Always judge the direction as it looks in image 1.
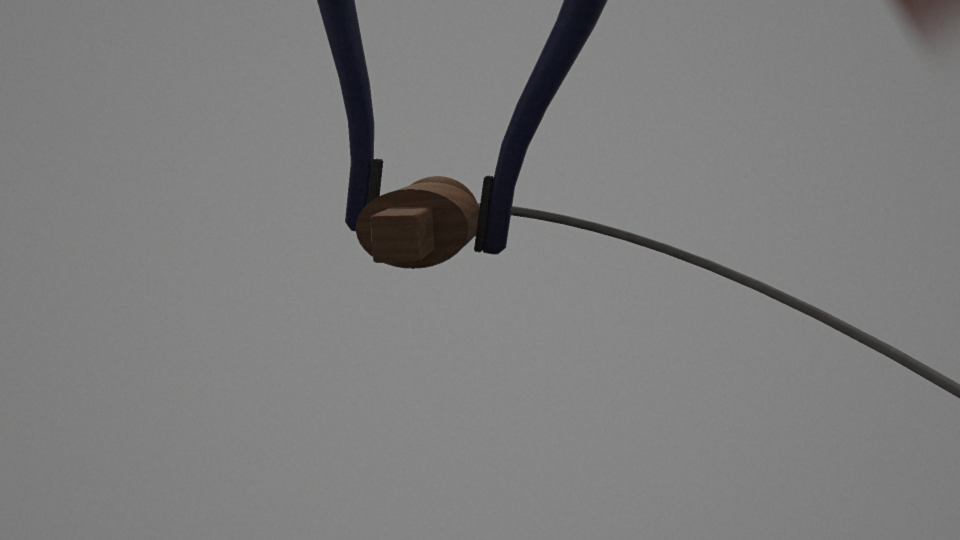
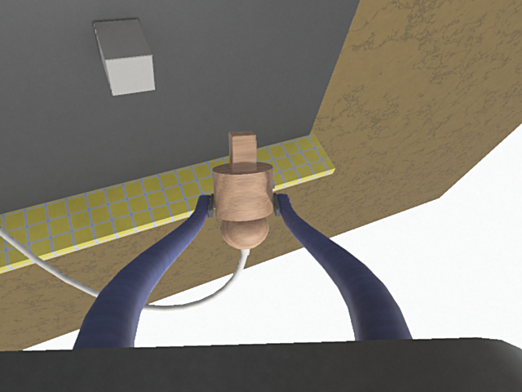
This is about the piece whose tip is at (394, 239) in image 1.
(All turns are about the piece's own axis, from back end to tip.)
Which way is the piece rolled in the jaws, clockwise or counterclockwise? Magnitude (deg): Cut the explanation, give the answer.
10° counterclockwise
